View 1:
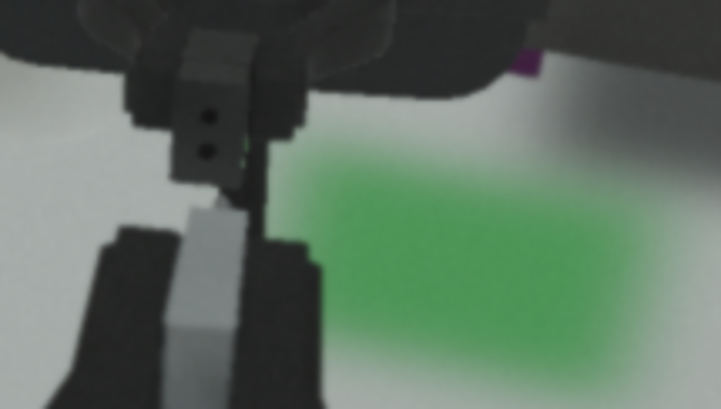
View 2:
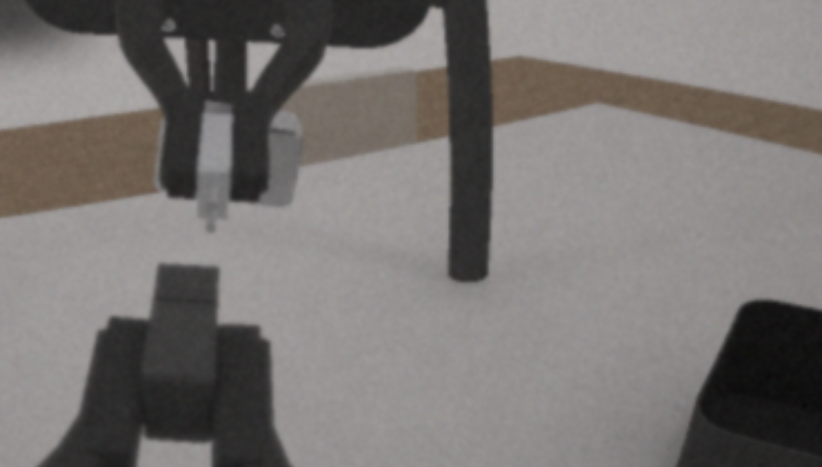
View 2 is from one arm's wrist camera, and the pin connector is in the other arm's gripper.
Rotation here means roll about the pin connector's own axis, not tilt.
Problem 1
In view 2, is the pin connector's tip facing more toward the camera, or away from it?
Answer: toward
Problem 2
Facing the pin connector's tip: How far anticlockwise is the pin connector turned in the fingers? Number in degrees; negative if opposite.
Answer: 0
